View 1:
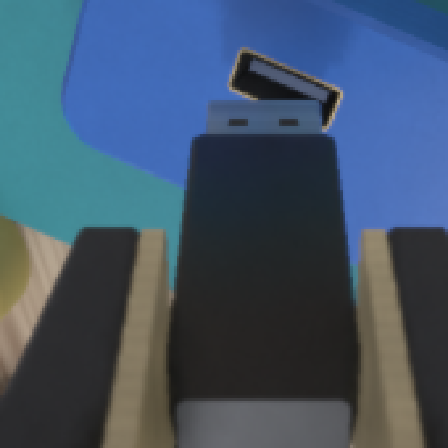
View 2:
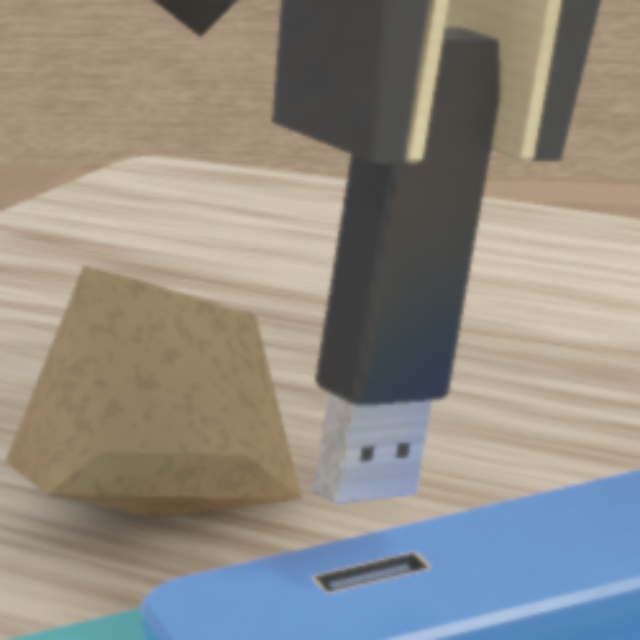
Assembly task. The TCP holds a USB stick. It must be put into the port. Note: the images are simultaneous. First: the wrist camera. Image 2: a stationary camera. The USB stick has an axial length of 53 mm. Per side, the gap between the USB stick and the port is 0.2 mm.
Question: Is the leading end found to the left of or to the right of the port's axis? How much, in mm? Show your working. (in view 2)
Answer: Leading end at [364, 493], port at [371, 572]
Gap along the axis ≈ 10.0 mm
Pushed straight in, it lands at [372, 572]
Its miss has a component of 0.7 px right
Scale that way ≈ 8.75 px/mm
Offset = 0.7 / 8.75 = 0.1 mm
Answer: right, 0.1 mm
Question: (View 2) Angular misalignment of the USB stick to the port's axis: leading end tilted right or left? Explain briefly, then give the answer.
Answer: Leading end at [364, 493]
30 mm back along its center line: [407, 237]
If it were straight, that would be at [340, 241]
The difference has a component of 67.7 px right
At about 9.14 px/mm, that's 67.7 / 9.14 = 7.4 mm
Its tail end leans asin(7.4 / 30) = 14° that way, so its leading end points left
Answer: left
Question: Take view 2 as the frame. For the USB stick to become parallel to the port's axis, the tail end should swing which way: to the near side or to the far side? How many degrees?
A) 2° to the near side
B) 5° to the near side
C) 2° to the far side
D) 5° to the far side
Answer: B
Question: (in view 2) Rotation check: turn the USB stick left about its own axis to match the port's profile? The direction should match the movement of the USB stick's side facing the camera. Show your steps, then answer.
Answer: Across its leading end, its midline runs from [323, 497] to [404, 488]
Matched to the port, that would run from [315, 491] to [413, 494]
So it's rolled about 19° right
Answer: yes
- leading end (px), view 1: [263, 119]
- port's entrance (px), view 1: [284, 89]
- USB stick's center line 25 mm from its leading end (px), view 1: [263, 236]
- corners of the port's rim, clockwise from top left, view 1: [242, 49], [341, 92], [326, 129], [229, 86]
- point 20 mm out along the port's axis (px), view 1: [239, 150]
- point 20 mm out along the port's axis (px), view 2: [355, 410]
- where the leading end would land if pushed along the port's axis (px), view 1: [284, 90]
